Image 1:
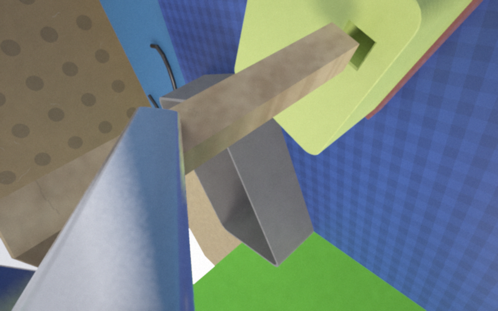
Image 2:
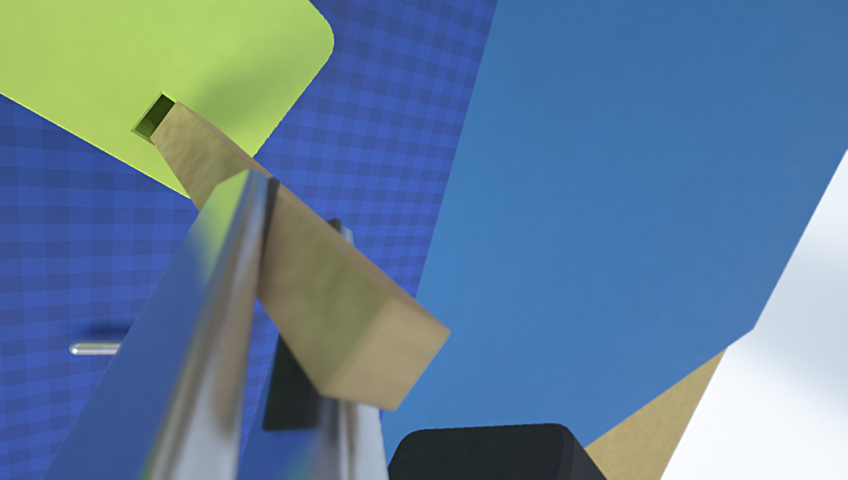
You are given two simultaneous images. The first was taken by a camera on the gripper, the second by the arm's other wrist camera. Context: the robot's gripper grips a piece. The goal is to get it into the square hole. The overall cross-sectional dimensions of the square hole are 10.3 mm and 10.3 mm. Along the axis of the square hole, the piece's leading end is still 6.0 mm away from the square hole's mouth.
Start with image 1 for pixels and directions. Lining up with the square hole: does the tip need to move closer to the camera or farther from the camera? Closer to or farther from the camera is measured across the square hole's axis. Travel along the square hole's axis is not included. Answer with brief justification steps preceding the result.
Image 1: tip at (339, 46), square hole at (352, 45)
Image 2: tip at (184, 132), square hole at (170, 126)
Let g be the gap along the axis, d the offset away from image 1's camera, and s the offset downward in image 1
s ≈ -1.7 mm
In image 1 it looks 3.1 mm out along the axis: 0.63 g + 0.78 d + 0.01 s = 3.1
In image 2 it looks 2.6 mm out along the axis: 0.27 g - 0.95 d - 0.12 s = 2.6
Solving: g = 6.0 mm, d = -0.8 mm
=> farther

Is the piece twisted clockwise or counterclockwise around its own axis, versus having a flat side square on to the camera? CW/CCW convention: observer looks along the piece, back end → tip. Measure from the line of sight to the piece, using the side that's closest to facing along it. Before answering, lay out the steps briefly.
Across its tip, its midline runs from (327, 37) to (350, 56)
Square to the camera, that would run from (331, 32) to (346, 60)
So it's rolled about 27° counterclockwise
=> counterclockwise

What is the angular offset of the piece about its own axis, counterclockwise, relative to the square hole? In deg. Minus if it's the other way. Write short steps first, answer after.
Across its tip, its midline runs from (327, 37) to (350, 56)
Matched to the square hole, that would run from (327, 36) to (350, 56)
So it's rolled about 1° counterclockwise
=> 1

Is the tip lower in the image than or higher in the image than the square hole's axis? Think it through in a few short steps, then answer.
Tip at (339, 46), square hole at (352, 45)
Gap along the axis ≈ 6.0 mm
Pushed straight in, it lands at (351, 39)
Its miss has a component of 5.8 px up in the image
Scale that way ≈ 3.39 px/mm
Offset = 5.8 / 3.39 = 1.7 mm
=> higher

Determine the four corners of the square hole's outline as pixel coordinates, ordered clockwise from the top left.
(347, 20), (374, 42), (356, 68), (332, 47)

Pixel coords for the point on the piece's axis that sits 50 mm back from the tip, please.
(198, 130)

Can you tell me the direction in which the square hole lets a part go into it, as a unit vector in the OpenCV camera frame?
[0.74, -0.52, 0.43]

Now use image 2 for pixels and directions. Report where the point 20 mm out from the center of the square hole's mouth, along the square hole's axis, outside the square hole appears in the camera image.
(189, 149)

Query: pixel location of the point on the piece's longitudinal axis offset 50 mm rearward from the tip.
(258, 213)

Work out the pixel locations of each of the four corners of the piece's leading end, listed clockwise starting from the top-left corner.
(177, 103), (214, 127), (191, 159), (153, 136)

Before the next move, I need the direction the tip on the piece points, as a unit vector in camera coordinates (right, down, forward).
[-0.58, -0.41, 0.70]

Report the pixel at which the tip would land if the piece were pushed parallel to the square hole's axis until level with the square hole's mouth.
(179, 125)

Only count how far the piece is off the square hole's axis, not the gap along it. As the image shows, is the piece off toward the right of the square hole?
Yes

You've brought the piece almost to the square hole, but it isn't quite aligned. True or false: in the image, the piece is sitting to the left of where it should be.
False
